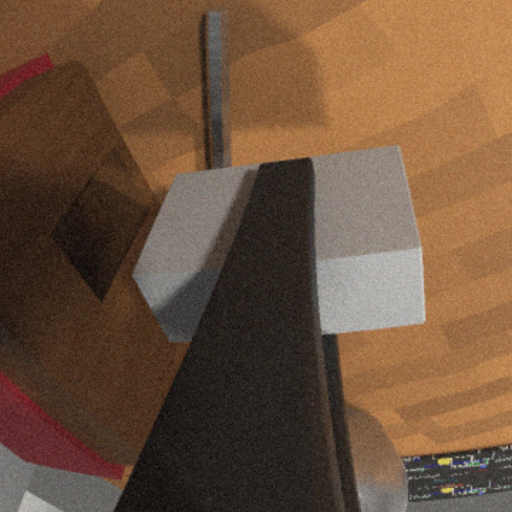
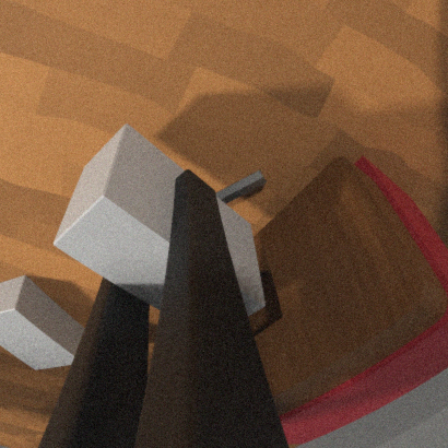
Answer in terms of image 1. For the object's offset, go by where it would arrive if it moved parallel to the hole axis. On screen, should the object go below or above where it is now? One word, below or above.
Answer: above
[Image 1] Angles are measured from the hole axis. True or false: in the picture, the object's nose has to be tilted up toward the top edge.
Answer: False
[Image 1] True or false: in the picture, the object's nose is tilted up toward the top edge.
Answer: True
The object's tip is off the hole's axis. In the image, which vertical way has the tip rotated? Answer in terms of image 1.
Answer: Up
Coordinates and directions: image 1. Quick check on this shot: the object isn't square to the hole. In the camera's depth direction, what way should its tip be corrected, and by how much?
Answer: Away from the camera, 8°
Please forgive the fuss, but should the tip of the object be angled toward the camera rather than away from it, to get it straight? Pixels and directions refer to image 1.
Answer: No
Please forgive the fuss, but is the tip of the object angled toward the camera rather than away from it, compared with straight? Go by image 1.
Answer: Yes
